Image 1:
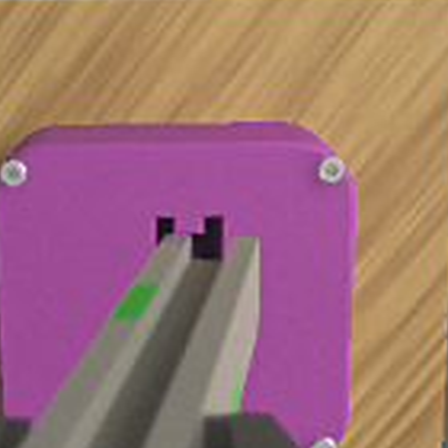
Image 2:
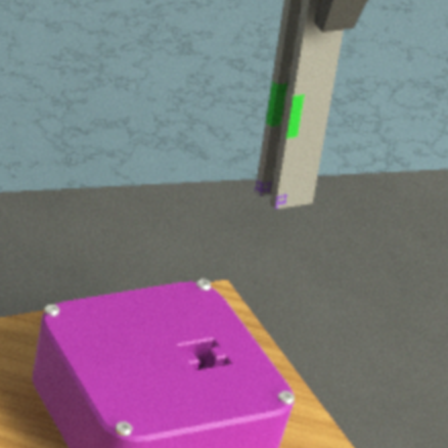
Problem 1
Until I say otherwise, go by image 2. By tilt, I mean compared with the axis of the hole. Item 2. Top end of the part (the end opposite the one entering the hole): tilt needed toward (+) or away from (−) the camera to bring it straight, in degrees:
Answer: 8°
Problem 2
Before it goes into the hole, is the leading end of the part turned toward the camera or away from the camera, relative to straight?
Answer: toward
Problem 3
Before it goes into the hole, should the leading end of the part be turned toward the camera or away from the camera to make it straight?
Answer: away
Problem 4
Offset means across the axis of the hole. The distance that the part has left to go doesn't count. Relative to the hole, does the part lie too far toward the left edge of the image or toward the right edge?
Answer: It lies too far toward the right edge.
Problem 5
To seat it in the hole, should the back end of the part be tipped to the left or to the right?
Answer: right
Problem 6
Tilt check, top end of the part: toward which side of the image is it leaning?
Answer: Left
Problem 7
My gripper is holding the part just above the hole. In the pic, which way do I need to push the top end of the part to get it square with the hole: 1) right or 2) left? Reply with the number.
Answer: 1
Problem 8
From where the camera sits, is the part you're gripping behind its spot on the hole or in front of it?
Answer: Behind
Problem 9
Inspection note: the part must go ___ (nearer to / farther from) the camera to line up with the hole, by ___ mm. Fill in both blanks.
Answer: Nearer to, 6 mm
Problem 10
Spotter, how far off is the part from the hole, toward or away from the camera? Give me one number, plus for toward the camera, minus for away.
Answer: -6 mm
